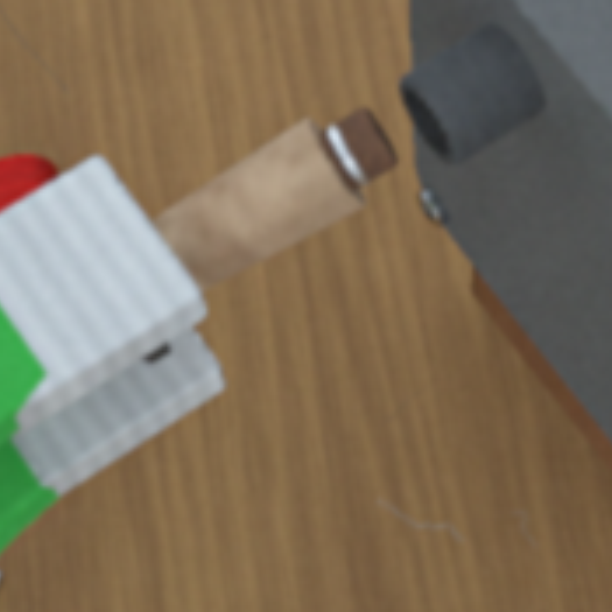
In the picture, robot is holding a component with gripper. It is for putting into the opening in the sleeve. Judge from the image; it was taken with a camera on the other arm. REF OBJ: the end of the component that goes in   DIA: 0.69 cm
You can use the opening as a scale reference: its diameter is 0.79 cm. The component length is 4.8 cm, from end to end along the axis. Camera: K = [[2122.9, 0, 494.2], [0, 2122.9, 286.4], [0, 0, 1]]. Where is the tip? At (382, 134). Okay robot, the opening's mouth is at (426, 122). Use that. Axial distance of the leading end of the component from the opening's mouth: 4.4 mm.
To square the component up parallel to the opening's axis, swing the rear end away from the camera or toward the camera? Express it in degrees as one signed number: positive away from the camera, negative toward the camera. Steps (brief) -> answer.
If it were straight, the component would be seen about 76° from end-on
It's seen about 96° from end-on
Its rear end leans 96 - 76 = 20° away from the camera, so its tip points toward the camera
Answer: -20
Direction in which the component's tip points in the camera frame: [0.86, -0.50, -0.10]
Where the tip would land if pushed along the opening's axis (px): (418, 112)
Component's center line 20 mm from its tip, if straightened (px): (216, 238)
